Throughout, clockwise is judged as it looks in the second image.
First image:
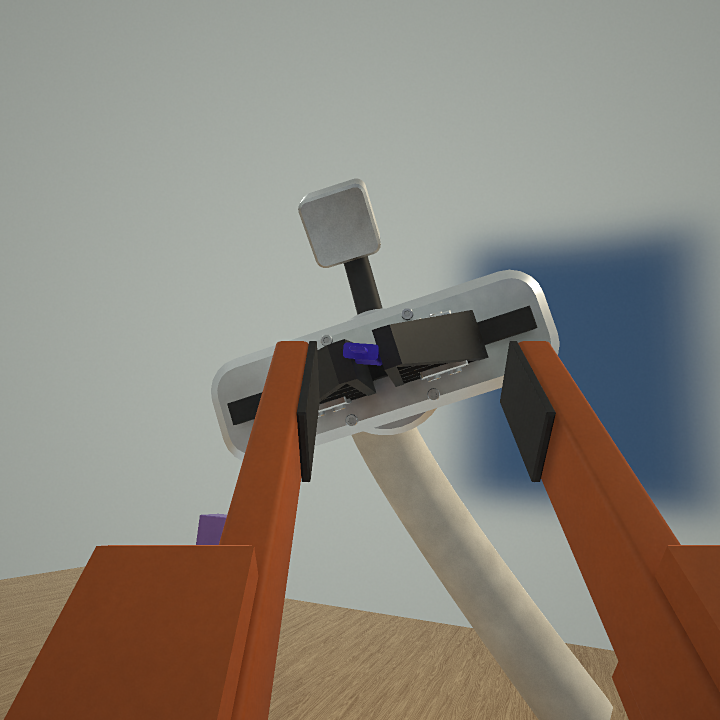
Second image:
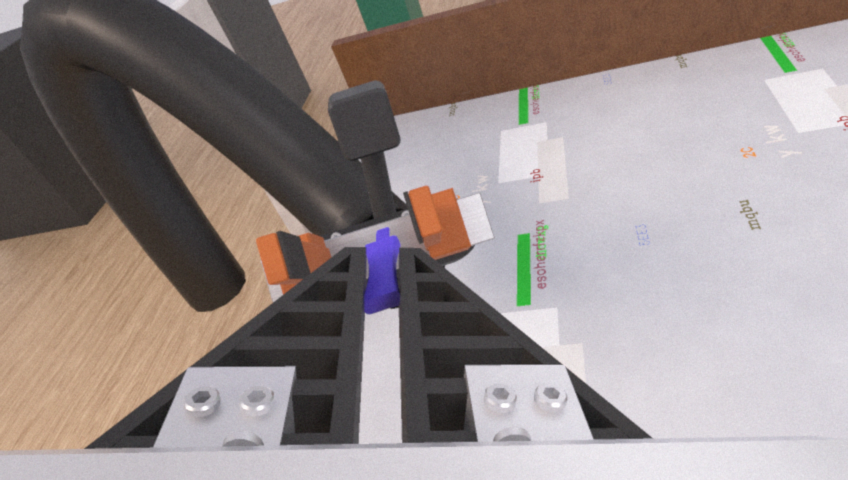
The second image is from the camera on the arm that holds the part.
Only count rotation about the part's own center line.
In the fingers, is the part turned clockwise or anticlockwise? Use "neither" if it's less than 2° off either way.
Anticlockwise
